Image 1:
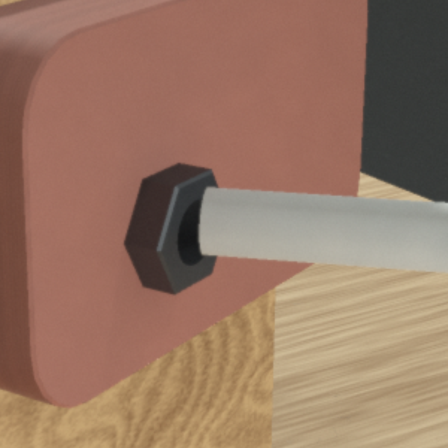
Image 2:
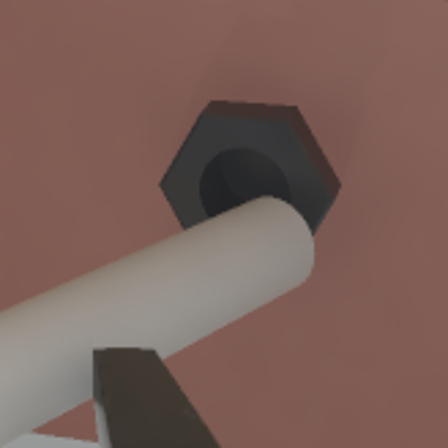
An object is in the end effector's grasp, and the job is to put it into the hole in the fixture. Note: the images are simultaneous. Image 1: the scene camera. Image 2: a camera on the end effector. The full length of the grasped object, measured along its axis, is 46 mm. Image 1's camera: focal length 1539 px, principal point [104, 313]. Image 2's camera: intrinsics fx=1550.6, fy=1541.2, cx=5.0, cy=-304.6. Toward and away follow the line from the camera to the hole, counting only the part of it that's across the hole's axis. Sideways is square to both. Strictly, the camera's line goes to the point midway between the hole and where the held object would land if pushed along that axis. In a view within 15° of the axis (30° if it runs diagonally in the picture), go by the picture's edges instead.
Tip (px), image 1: [205, 221]
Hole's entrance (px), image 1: [196, 232]
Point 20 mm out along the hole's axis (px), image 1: [328, 261]
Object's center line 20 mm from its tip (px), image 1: [360, 231]
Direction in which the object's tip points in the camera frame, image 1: [-0.97, -0.08, 0.23]
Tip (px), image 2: [274, 243]
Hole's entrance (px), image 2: [244, 193]
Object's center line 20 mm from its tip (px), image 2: [154, 301]
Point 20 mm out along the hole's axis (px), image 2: [204, 260]
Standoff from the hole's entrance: 3.8 mm
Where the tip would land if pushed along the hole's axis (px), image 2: [280, 230]
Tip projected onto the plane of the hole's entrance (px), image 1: [181, 215]

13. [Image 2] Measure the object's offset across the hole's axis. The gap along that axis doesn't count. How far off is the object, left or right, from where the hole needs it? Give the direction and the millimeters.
4.7 mm right

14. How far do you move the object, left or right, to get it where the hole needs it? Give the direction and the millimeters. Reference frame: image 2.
4.7 mm left

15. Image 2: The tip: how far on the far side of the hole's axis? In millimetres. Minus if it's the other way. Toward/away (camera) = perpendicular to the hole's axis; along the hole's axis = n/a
+1.3

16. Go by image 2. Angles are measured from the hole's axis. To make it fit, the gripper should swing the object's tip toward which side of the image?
Left

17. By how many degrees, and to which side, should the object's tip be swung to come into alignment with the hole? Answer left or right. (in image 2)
19.4 degrees, left
